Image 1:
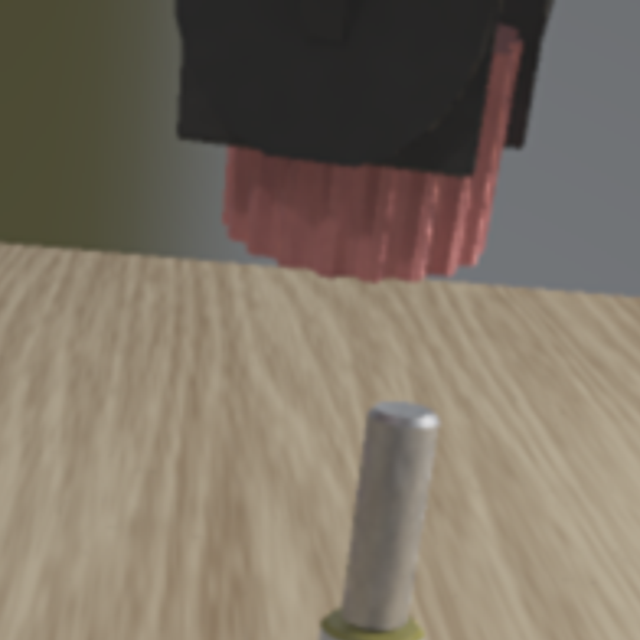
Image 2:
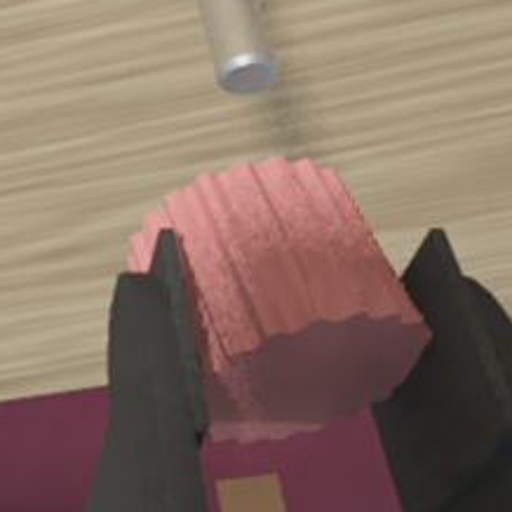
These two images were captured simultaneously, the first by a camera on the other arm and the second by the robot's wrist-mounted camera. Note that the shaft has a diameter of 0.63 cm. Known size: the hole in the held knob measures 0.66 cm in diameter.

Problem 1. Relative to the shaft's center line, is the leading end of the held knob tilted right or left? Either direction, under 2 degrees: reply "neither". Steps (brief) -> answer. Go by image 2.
Leading end at (236, 228)
10 mm back along its center line: (278, 321)
If it were straight, that would be at (259, 325)
The difference has a component of 19.6 px right
At about 11.32 px/mm, that's 19.6 / 11.32 = 1.7 mm
Its back end leans asin(1.7 / 10) = 10° that way, so its leading end points left
Answer: Left

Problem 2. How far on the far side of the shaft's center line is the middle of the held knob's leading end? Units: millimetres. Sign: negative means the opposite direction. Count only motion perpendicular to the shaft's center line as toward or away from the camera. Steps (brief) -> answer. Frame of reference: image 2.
Image 2: leading end at (236, 228), shaft at (248, 79)
Image 1: leading end at (353, 232), shaft at (404, 409)
Let g be the gap along the axis, d the offset away from image 2's camera, and s the offset to the right in image 2
s ≈ -4.8 mm
In image 2 it looks 13.8 mm out along the axis: 0.79 g + 0.61 d + 0.02 s = 13.8
In image 1 it looks -6.4 mm across the axis (right is positive): -0.99 d + 0.16 s = -6.4
Solving: g = 13.2 mm, d = 5.7 mm
Answer: 5.7

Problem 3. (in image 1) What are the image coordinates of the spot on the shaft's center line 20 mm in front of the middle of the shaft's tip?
(440, 157)

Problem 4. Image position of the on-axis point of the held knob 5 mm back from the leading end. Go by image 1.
(360, 170)

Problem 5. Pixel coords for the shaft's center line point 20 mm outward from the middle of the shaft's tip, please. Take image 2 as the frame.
(298, 253)

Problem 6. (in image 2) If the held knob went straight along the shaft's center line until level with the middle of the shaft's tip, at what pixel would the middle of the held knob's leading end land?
(211, 121)

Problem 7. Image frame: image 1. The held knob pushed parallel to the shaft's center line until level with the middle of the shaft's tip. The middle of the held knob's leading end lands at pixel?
(334, 389)
